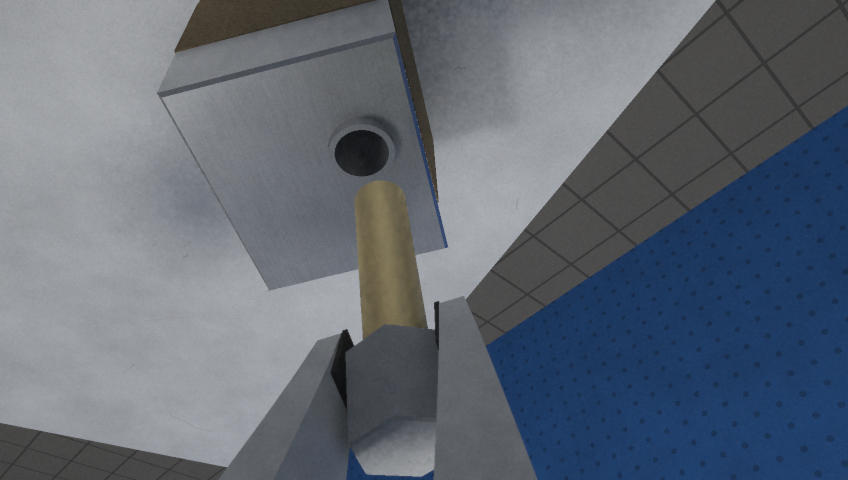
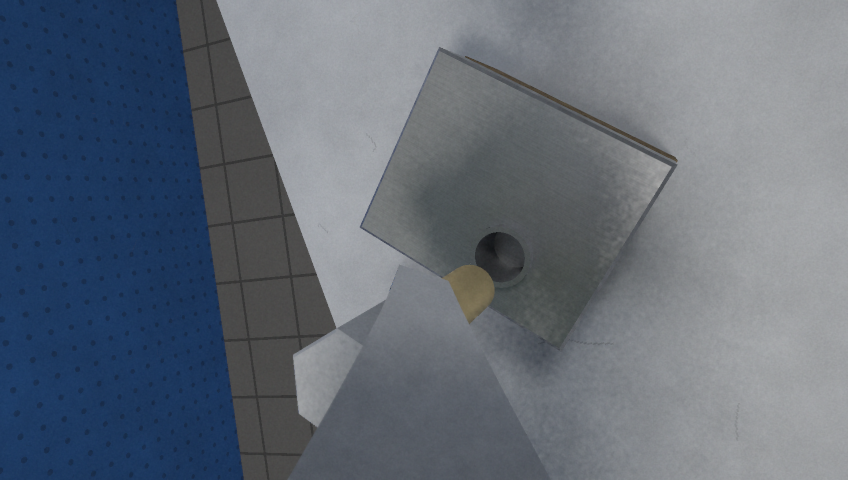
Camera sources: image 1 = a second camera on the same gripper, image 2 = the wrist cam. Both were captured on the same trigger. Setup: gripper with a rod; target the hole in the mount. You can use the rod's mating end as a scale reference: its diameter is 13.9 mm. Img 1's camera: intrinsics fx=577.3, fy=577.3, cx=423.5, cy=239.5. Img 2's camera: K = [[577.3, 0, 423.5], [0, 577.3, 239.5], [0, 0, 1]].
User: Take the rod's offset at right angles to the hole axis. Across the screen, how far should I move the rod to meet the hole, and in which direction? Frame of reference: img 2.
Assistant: 1.1 mm to the right
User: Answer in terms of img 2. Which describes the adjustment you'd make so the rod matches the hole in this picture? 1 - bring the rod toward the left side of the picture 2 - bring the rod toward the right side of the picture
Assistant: 2
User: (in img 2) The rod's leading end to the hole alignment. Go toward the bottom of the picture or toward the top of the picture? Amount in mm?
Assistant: up, 4.0 mm
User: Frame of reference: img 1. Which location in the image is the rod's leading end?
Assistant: (380, 201)
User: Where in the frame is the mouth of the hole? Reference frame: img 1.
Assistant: (361, 153)
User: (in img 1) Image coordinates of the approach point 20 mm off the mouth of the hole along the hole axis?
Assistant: (365, 192)
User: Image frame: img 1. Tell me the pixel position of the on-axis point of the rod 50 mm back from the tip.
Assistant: (397, 346)
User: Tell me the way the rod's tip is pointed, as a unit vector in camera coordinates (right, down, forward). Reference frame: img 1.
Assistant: [-0.13, -0.65, 0.75]
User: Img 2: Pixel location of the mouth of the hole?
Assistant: (499, 257)
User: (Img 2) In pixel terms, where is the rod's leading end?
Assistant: (470, 288)
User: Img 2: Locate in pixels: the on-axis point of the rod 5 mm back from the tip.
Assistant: (465, 292)
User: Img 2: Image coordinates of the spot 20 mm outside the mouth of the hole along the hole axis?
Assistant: (482, 270)
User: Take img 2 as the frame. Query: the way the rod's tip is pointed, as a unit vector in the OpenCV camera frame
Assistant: [0.38, -0.16, 0.91]
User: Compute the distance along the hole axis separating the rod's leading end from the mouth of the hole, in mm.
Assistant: 27.2 mm
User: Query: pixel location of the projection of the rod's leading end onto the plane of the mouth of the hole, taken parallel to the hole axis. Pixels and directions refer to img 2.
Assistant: (495, 268)
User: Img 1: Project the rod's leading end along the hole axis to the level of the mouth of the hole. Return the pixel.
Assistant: (373, 148)
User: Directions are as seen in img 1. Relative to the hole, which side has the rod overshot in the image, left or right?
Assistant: Right
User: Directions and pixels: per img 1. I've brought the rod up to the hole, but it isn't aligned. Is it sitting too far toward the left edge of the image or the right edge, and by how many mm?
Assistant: The right edge, 3.8 mm
